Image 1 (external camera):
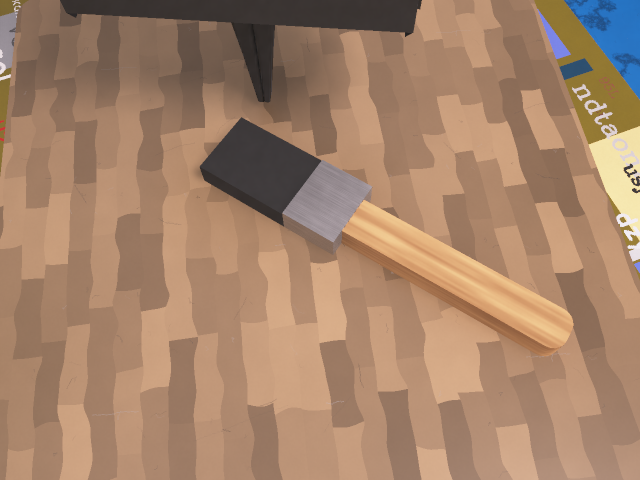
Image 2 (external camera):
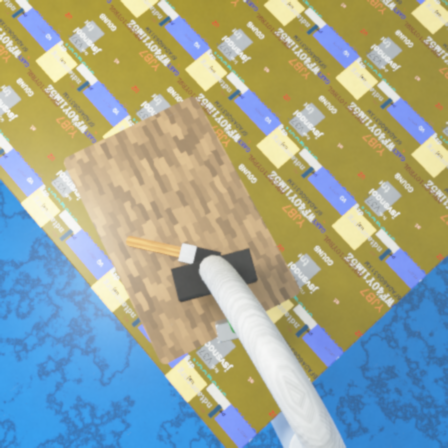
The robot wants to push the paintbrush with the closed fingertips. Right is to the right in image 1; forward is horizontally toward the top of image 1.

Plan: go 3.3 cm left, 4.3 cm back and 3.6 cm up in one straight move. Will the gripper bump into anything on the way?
No
